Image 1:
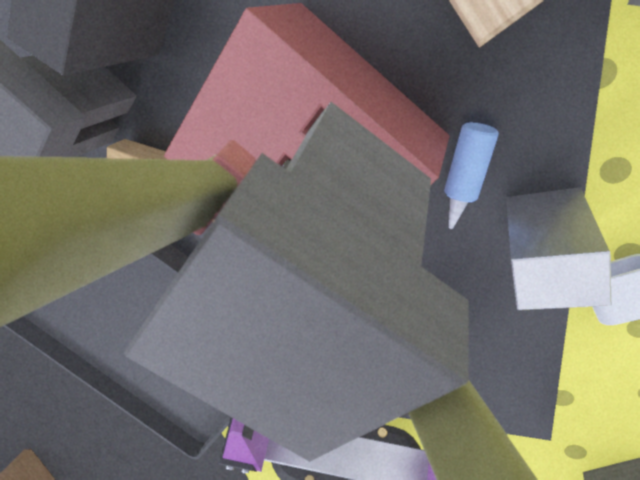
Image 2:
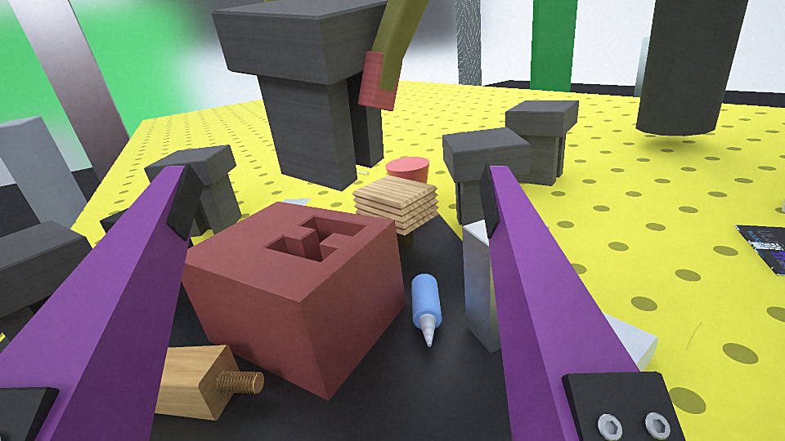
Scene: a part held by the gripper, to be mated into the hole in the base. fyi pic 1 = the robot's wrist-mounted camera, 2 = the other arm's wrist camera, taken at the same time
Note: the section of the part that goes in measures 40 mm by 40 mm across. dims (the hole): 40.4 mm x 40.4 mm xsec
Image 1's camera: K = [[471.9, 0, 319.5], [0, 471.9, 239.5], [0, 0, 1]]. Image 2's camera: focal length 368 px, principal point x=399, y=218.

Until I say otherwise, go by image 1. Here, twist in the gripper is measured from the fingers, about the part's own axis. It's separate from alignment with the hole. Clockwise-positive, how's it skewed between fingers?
-6°
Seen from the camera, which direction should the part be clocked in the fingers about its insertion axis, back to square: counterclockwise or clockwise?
clockwise
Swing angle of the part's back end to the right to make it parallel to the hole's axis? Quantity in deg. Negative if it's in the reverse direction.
-3
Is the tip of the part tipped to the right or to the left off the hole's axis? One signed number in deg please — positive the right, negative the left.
-3
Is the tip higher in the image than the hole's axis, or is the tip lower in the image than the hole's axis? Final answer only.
higher
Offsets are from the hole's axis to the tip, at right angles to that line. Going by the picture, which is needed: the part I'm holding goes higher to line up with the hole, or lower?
lower
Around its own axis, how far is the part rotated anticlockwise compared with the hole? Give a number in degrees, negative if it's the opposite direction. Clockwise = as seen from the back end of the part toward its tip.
0
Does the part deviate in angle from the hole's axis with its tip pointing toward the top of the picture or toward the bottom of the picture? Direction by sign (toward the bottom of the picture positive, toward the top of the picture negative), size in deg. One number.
-10
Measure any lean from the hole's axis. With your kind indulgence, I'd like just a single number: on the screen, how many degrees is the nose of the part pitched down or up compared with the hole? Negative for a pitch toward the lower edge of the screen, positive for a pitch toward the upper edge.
+10°
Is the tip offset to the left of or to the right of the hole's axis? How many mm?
right, 15.8 mm
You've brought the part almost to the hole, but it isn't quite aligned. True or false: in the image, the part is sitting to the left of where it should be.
False
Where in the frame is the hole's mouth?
x=329, y=175
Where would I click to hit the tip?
x=345, y=181
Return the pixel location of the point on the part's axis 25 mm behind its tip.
x=328, y=225
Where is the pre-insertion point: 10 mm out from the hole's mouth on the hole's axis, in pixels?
x=322, y=183
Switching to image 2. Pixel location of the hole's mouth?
x=317, y=235
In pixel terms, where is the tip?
x=334, y=165
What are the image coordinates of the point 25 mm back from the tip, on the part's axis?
x=327, y=122
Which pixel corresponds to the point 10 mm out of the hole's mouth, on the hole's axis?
x=313, y=219
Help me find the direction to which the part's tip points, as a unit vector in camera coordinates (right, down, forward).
[0.03, 0.81, 0.59]
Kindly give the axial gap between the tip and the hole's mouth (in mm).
34.7 mm
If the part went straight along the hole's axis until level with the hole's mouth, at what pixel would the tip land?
x=345, y=221
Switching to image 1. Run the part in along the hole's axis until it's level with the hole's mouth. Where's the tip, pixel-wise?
x=367, y=151
